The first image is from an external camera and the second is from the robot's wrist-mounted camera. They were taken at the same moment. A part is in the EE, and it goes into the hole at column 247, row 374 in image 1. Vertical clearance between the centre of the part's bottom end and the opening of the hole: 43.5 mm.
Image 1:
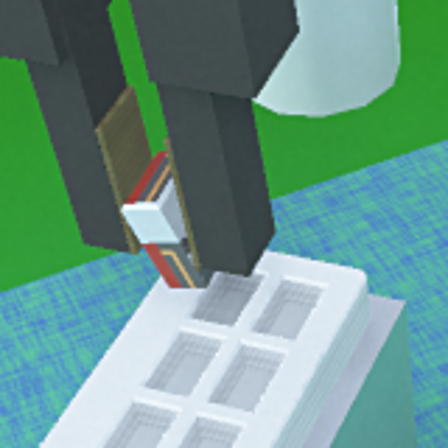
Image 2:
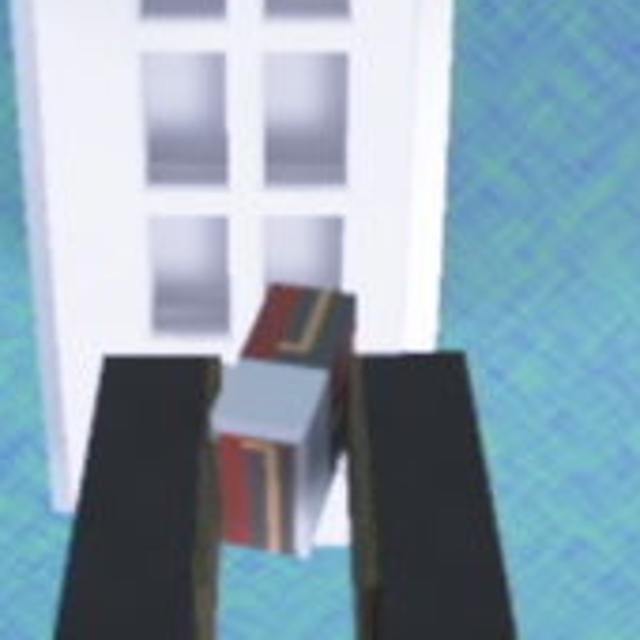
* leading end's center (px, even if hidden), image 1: (206, 261)
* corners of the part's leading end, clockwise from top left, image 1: (206, 236), (235, 235), (206, 288), (176, 288)
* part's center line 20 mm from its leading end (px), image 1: (166, 193)
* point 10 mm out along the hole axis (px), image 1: (241, 345)
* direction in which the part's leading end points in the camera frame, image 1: [0.29, 0.69, 0.67]
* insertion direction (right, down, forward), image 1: [0.02, 0.73, 0.68]
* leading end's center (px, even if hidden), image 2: (316, 346)
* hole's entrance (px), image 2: (306, 121)
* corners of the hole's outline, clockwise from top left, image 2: (263, 53), (351, 52), (348, 187), (263, 187)
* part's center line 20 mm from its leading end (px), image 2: (270, 465)
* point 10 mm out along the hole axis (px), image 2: (308, 152)
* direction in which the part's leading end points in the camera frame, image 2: [0.28, -0.40, 0.87]
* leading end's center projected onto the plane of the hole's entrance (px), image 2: (308, 177)
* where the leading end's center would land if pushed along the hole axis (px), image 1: (233, 400)
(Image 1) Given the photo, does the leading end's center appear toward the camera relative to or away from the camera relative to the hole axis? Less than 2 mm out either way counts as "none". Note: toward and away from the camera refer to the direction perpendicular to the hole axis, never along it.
toward
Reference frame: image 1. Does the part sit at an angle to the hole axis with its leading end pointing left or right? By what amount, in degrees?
right, 15°
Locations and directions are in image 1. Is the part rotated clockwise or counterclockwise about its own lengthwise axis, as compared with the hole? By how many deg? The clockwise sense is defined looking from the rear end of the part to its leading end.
counterclockwise, 1°
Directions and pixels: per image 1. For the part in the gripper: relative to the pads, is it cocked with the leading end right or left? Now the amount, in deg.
right, 15°
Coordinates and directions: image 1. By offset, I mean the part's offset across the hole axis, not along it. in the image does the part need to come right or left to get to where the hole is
right
